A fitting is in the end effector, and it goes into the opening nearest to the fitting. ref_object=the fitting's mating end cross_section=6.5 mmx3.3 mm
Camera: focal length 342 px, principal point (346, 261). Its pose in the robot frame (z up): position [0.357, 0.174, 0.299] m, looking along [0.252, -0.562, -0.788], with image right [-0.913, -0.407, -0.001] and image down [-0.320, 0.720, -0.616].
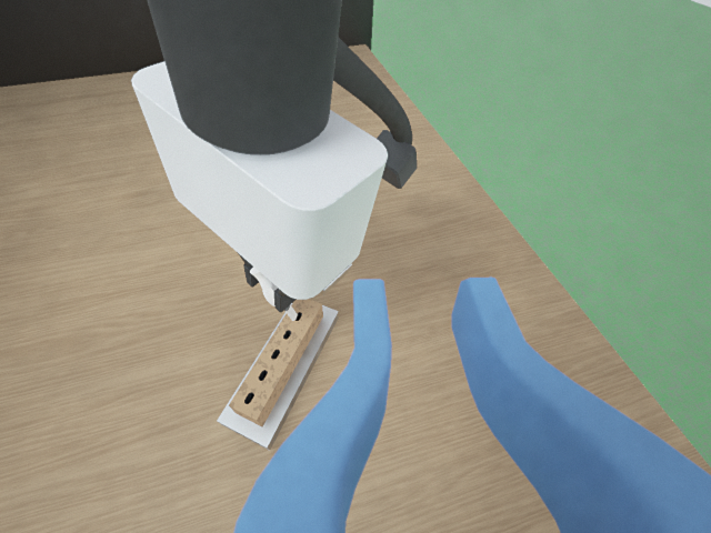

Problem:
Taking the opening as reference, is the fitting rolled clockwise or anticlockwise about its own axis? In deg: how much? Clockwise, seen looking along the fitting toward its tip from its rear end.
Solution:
Unclear from this view: somewhere between 10 degrees clockwise and 24 degrees anticlockwise. I'd look again from closer, or from another side.
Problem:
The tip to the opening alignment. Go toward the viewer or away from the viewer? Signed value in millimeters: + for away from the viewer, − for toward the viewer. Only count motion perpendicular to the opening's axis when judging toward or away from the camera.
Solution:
1.4
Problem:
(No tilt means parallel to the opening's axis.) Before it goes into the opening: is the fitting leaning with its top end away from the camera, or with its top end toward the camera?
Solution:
away
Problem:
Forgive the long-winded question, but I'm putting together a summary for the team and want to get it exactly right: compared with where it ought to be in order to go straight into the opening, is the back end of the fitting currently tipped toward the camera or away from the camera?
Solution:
Away
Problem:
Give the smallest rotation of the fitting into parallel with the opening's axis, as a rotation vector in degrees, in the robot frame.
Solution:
[0, -22, 0]
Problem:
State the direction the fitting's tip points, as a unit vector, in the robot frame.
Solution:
[-0.37, 0.01, -0.93]
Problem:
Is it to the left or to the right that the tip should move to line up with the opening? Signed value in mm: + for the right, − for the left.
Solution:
2.7
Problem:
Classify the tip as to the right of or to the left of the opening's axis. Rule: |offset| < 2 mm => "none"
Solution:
left
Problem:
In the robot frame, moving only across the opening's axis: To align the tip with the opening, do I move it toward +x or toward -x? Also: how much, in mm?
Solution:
-x, 1.1 mm
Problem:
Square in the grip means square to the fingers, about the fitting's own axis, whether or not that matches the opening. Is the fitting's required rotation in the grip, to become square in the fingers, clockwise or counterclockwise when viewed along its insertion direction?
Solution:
Clockwise
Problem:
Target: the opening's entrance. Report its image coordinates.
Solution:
(298, 316)
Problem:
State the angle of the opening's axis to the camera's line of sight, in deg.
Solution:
30 degrees
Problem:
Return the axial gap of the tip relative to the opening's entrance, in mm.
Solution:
2.6 mm
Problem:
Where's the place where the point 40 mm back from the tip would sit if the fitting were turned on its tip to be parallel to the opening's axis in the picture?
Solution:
(286, 286)
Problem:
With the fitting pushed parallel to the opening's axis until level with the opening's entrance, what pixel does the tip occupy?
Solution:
(295, 319)
